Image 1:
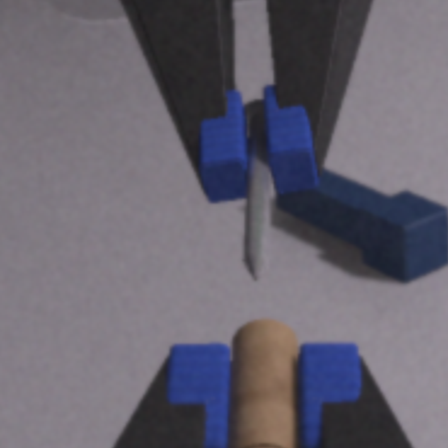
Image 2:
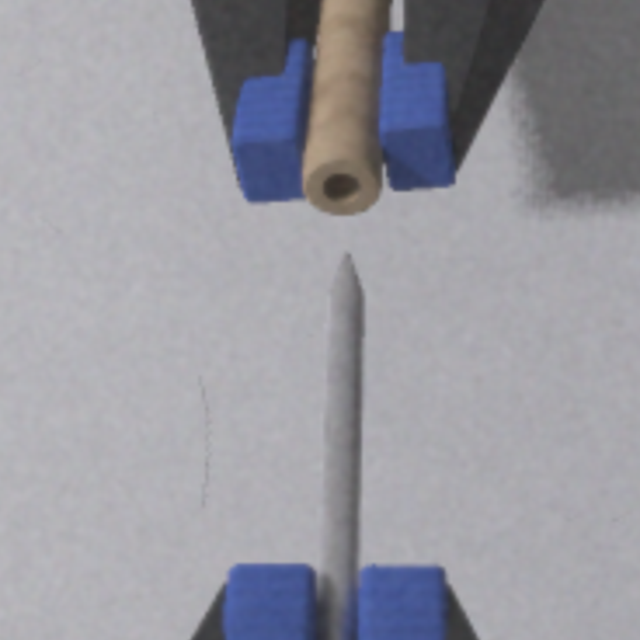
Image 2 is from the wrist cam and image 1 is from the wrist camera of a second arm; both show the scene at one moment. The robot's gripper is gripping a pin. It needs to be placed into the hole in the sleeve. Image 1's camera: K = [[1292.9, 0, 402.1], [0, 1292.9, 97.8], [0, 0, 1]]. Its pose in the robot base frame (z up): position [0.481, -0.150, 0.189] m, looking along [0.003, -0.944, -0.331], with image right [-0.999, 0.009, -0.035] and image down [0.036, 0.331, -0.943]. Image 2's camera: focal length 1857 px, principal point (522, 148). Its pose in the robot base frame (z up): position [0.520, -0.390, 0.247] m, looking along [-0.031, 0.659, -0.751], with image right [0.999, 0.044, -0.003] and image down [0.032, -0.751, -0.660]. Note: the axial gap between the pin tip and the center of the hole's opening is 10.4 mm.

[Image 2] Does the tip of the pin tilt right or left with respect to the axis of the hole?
left

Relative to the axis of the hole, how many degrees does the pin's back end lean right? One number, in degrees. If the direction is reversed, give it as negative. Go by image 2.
2

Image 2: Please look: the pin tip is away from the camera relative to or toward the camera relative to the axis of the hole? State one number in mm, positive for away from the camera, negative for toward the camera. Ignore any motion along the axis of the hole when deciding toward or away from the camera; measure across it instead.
-1

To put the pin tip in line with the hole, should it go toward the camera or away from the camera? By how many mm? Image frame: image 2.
1 mm away

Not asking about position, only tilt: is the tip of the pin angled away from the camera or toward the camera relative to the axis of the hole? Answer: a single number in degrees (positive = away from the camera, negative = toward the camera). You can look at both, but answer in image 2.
-10
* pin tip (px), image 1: (255, 279)
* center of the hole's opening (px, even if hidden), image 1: (264, 342)
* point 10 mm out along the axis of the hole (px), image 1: (265, 287)
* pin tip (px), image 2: (347, 253)
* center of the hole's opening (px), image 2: (341, 188)
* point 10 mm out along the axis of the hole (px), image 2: (335, 259)
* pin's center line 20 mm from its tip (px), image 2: (341, 445)
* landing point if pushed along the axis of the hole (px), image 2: (352, 179)
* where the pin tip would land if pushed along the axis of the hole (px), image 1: (254, 335)

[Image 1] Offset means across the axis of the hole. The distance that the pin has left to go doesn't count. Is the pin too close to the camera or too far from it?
Too close

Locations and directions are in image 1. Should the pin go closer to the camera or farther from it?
Farther
